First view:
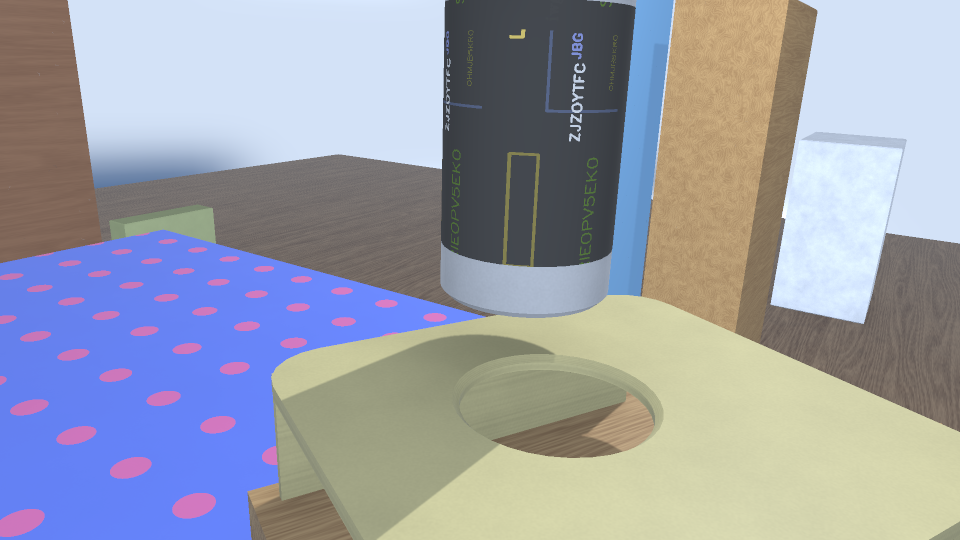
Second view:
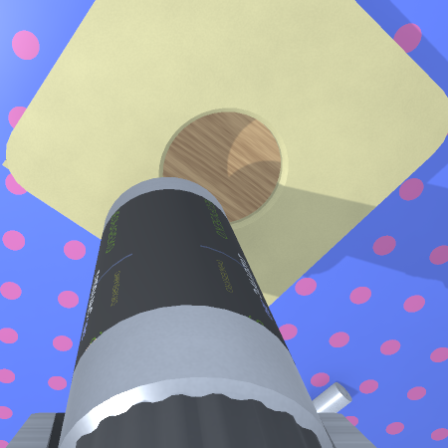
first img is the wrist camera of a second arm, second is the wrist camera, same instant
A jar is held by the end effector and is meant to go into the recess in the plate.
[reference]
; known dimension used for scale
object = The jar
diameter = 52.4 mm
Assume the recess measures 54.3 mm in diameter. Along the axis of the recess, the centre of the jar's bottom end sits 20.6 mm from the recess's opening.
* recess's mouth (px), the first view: (556,398)
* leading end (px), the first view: (523,289)
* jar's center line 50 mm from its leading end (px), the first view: (532,128)
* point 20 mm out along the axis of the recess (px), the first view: (561,332)
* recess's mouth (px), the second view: (223,173)
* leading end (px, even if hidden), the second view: (165,234)
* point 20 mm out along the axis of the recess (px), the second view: (232,189)
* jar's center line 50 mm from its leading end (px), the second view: (173,307)
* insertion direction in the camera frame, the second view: [0.00, -0.40, 0.92]
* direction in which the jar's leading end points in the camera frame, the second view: [0.00, -0.40, 0.92]
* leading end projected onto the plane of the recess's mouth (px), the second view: (163,214)
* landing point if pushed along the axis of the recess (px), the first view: (520,349)
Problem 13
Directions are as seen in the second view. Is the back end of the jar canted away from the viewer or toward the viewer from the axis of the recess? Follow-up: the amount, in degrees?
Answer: 0°
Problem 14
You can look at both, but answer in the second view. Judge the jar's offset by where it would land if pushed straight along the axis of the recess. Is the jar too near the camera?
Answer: No
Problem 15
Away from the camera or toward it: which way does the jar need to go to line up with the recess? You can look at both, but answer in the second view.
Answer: toward
